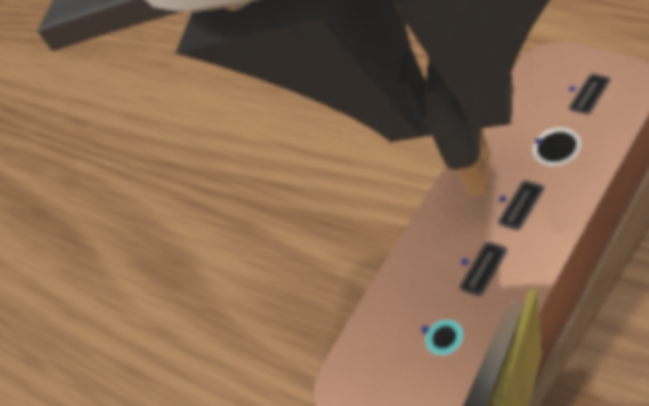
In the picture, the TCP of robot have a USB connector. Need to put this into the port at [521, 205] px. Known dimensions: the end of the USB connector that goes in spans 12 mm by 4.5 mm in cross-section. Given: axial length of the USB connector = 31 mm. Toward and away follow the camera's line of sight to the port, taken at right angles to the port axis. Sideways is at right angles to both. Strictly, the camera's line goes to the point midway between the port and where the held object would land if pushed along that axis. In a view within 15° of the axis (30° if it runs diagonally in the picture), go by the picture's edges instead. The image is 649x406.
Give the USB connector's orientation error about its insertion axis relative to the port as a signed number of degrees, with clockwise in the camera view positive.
-27°
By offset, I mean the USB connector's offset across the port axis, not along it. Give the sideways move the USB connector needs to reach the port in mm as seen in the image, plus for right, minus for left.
+6.0 mm
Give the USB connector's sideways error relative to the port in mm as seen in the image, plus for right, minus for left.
-6.0 mm
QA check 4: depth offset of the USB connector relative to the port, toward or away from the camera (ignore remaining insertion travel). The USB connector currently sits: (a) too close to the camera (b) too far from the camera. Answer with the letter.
a
